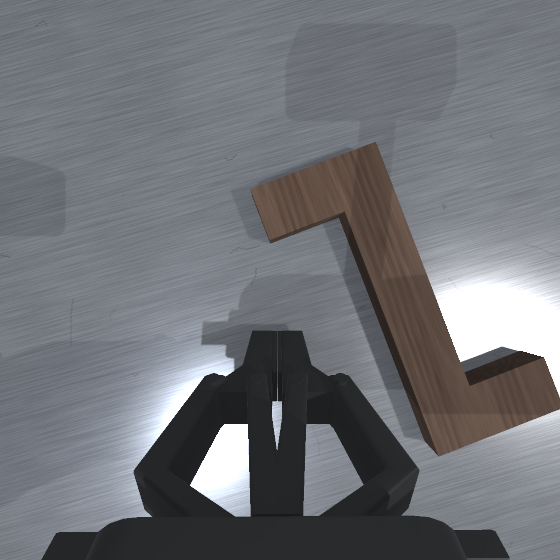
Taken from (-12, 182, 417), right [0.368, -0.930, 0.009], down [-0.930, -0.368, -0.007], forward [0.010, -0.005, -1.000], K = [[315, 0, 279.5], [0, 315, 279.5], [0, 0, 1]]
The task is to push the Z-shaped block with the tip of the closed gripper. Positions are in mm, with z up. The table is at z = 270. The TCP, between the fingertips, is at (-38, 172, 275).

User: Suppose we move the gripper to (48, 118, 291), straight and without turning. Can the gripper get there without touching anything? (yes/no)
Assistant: no

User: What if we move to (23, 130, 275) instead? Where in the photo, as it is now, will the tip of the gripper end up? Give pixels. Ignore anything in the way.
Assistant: (413, 253)
